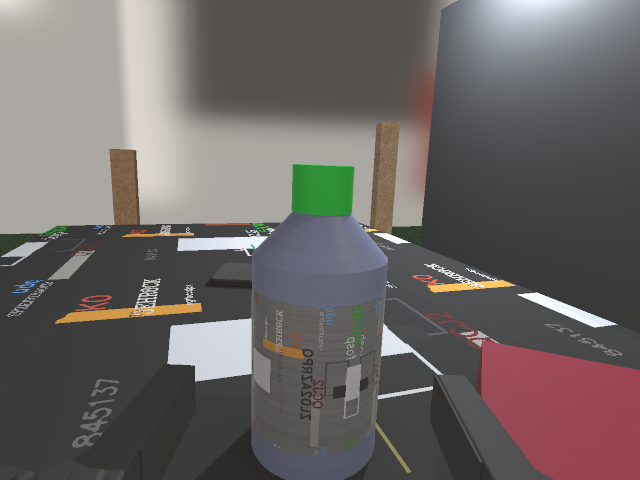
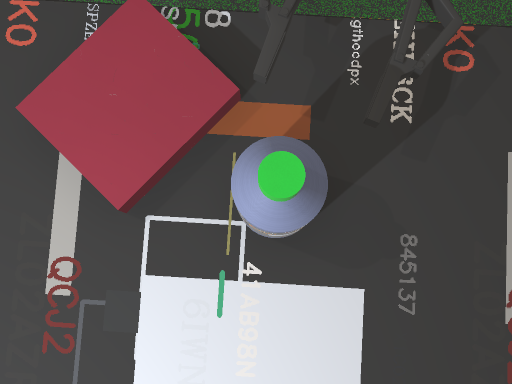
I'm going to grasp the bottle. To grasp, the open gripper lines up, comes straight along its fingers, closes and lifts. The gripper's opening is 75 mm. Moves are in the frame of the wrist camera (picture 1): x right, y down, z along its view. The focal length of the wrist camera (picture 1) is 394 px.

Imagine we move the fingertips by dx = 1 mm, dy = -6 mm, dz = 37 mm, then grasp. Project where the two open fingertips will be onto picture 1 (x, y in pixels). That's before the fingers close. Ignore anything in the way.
(227, 340) and (409, 347)

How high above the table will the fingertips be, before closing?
67 mm

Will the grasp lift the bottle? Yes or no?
No
